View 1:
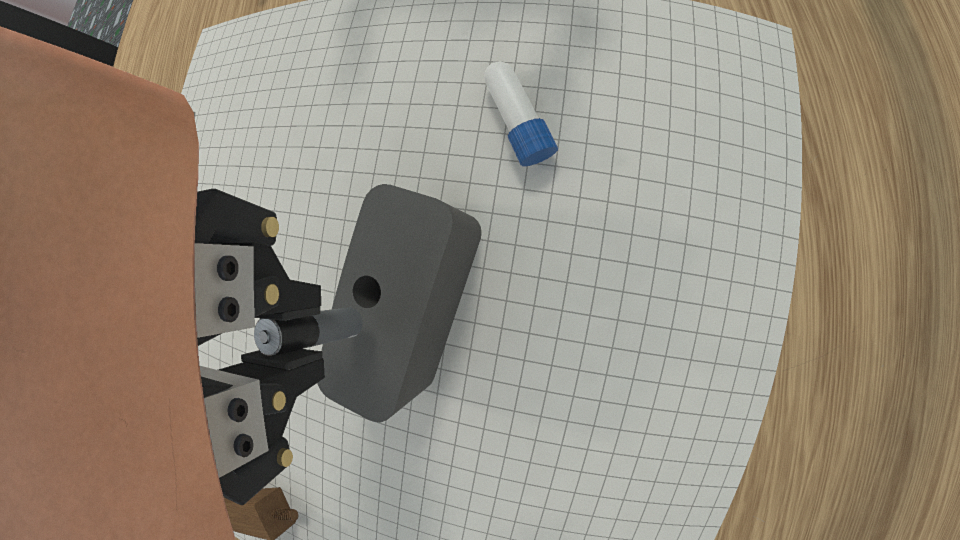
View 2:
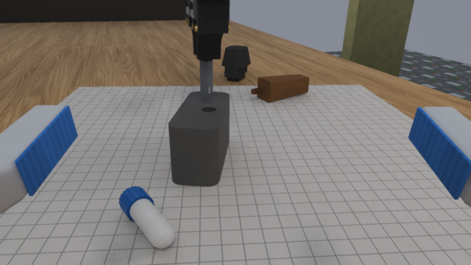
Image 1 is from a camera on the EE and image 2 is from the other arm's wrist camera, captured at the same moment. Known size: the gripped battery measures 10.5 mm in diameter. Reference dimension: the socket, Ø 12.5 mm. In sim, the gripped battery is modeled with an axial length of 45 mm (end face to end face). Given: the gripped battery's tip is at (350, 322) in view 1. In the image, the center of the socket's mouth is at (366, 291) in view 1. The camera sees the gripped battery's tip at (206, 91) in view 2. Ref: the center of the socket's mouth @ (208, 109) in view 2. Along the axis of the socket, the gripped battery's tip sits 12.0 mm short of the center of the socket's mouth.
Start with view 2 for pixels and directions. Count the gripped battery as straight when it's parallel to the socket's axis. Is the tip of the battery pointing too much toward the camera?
No
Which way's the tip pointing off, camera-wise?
Away from the camera.
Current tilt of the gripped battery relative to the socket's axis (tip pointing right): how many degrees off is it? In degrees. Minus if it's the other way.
0
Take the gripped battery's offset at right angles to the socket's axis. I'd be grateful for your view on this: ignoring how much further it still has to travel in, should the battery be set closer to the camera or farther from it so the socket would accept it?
closer
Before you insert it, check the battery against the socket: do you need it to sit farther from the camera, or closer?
Closer
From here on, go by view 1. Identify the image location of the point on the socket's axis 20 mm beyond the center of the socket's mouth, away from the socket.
(338, 295)
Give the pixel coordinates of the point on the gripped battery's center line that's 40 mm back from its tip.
(276, 335)
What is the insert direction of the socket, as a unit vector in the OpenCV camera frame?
[0.23, 0.00, 0.97]
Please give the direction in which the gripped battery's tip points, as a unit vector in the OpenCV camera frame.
[0.23, 0.04, 0.97]
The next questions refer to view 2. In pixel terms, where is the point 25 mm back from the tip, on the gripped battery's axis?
(206, 61)
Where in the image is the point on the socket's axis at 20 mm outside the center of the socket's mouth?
(208, 85)
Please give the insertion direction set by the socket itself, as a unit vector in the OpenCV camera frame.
[-0.02, 0.92, 0.40]
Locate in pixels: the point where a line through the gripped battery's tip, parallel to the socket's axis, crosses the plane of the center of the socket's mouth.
(206, 105)
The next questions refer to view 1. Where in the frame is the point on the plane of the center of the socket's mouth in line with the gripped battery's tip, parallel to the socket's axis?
(366, 318)
